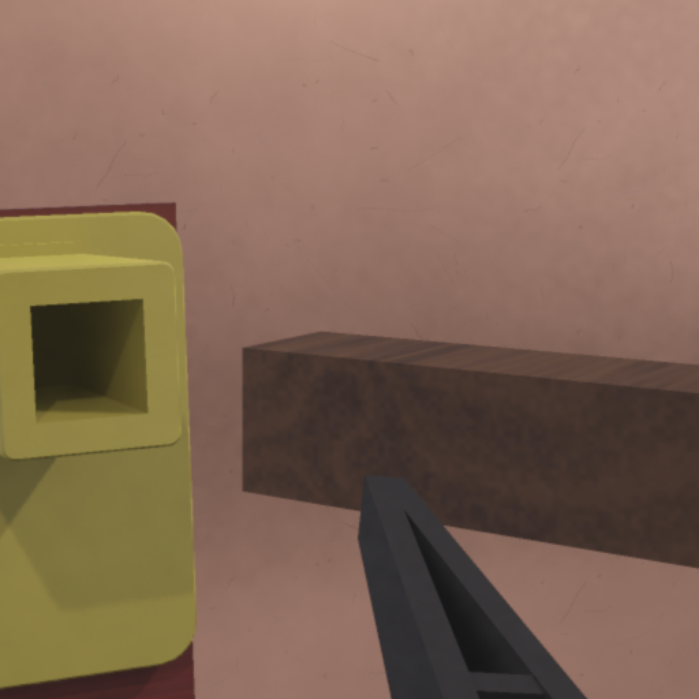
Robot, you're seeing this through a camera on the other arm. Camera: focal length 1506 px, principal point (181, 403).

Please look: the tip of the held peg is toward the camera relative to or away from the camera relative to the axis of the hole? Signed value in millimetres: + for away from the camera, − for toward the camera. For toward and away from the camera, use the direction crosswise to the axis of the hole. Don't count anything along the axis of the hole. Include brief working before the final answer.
Tip at (282, 409), hole at (90, 360)
Gap along the axis ≈ 60.7 mm
Pushed straight in, it lands at (104, 355)
Its miss has a component of 12.2 px away from the camera
Scale that way ≈ 6.96 px/mm
Offset = 12.2 / 6.96 = 1.8 mm
Answer: 1.8
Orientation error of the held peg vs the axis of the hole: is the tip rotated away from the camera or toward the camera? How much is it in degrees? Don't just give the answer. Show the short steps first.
If it were straight, the held peg would be seen about 25° from end-on
It's seen about 57° from end-on
Its tail end leans 57 - 25 = 32° away from the camera, so its tip points toward the camera
Answer: 32° toward
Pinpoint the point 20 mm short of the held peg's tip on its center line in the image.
(464, 432)
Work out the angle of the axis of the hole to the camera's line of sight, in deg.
17
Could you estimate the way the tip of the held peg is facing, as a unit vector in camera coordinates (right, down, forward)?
[-0.80, -0.10, 0.59]
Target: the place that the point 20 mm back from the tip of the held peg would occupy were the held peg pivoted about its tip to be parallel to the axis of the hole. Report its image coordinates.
(374, 436)
